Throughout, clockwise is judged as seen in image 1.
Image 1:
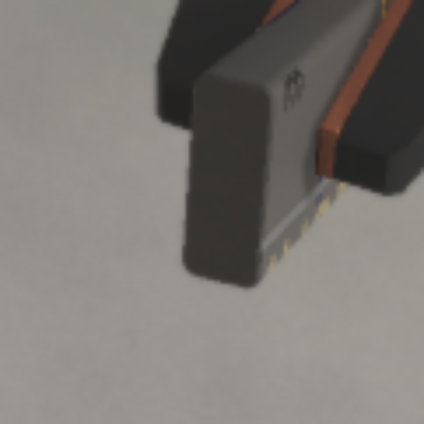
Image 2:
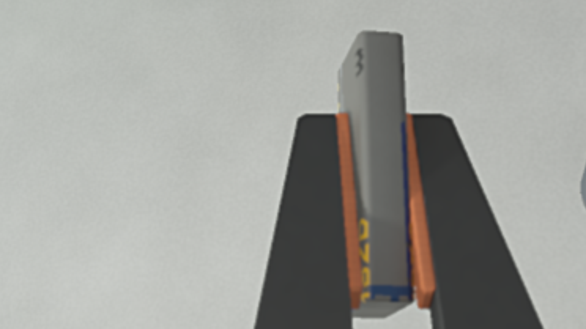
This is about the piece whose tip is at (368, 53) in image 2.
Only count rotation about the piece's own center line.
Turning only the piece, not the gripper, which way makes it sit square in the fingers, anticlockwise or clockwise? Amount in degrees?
clockwise, 7 deg

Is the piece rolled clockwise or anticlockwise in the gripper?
anticlockwise
